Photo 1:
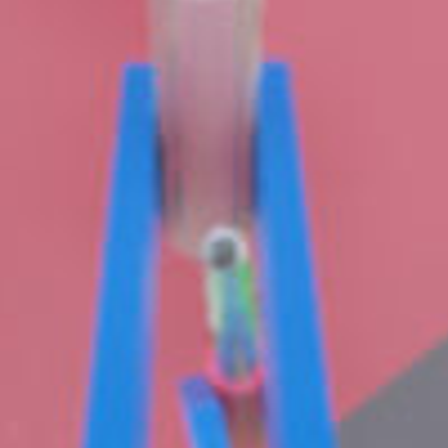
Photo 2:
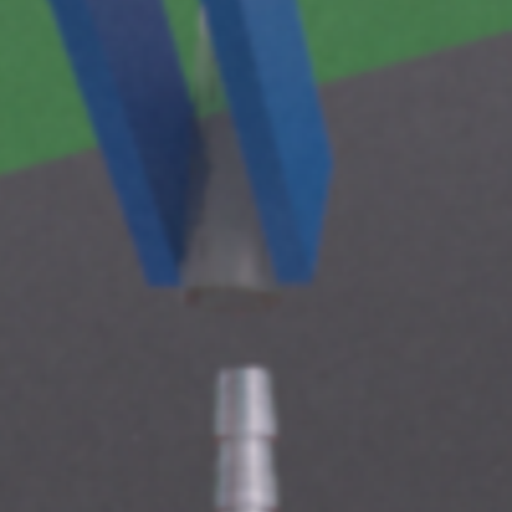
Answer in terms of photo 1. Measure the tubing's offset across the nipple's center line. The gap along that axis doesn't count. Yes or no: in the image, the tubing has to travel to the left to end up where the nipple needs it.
No
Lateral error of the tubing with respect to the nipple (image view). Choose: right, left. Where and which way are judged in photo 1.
Left
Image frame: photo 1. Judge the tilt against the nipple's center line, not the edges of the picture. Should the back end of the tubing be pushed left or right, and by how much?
Left, 4°
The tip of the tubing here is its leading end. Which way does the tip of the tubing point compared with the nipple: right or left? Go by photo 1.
Left
